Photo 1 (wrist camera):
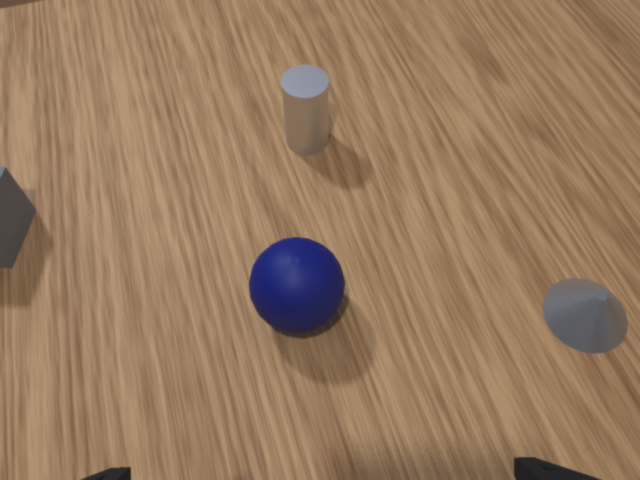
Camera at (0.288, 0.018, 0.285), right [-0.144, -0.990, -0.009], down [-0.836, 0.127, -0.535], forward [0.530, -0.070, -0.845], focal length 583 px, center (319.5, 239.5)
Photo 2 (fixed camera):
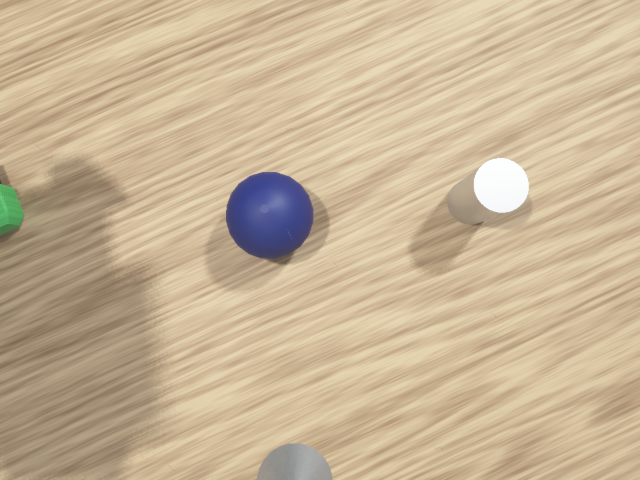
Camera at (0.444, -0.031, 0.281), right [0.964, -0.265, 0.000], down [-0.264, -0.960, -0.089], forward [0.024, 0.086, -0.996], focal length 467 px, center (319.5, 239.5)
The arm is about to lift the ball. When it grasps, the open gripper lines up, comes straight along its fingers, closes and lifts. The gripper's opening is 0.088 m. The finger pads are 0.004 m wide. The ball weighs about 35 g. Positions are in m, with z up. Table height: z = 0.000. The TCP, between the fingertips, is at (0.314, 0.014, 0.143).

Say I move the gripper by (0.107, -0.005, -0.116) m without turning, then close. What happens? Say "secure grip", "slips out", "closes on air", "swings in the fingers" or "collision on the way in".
secure grip

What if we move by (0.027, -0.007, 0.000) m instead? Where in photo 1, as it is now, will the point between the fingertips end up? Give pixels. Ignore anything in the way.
(332, 355)

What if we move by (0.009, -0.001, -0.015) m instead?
(320, 447)

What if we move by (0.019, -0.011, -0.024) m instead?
(353, 412)

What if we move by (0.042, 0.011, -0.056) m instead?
(274, 382)

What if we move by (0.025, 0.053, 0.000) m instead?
(93, 397)
